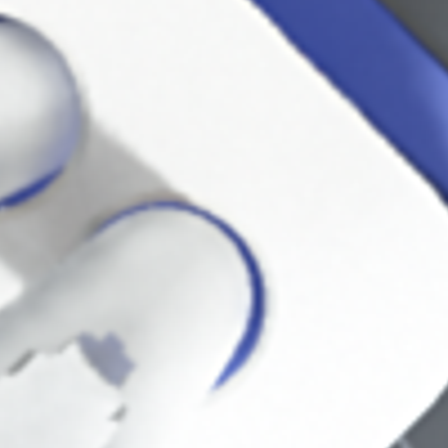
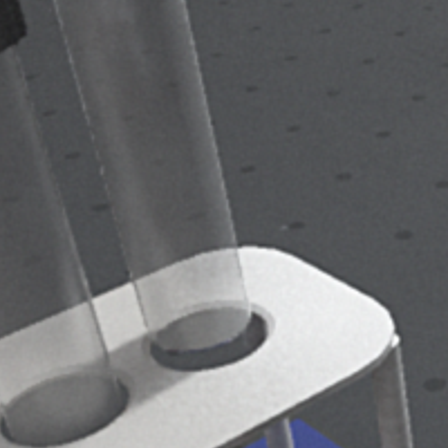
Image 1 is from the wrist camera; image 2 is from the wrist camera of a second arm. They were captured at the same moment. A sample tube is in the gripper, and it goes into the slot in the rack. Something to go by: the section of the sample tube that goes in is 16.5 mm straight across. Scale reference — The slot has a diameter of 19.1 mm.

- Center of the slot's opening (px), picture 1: (165, 303)
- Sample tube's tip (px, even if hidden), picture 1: (163, 294)
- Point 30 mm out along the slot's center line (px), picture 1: (107, 369)
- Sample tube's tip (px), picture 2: (200, 326)
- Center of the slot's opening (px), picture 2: (208, 334)
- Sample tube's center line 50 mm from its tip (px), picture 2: (122, 10)
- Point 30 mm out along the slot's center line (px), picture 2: (166, 159)
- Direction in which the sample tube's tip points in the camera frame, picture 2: [0.07, 0.82, 0.57]
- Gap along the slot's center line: 1.4 mm
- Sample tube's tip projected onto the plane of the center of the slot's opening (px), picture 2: (202, 334)
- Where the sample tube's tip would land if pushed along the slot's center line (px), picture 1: (166, 292)
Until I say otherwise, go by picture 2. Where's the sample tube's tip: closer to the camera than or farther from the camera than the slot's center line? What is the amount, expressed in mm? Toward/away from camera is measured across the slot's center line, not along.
Farther, 0.4 mm
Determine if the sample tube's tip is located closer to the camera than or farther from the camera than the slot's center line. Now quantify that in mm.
Farther, 0.4 mm
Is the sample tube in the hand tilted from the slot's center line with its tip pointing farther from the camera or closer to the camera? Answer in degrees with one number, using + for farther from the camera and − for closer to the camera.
0
